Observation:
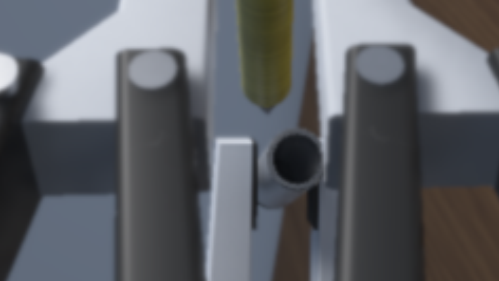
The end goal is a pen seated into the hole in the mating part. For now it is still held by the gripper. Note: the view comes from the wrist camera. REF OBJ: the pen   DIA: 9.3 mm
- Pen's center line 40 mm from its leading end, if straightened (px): x=290, y=72
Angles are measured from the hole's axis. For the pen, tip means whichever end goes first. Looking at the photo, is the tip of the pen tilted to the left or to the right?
To the right.
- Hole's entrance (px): x=296, y=158
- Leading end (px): x=267, y=112
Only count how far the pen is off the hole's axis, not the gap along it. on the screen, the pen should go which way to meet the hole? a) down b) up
a
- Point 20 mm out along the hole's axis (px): x=309, y=145
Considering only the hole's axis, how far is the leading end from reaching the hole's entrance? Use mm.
Hard to tell from nearly end-on: probably 5 to 29 mm. A look from the side would help.
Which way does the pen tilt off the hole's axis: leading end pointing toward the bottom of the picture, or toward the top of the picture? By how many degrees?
Down, 13°
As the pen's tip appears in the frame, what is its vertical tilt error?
Tip tilted down
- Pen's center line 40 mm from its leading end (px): x=265, y=20
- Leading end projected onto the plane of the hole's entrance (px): x=262, y=120
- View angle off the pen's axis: 22°
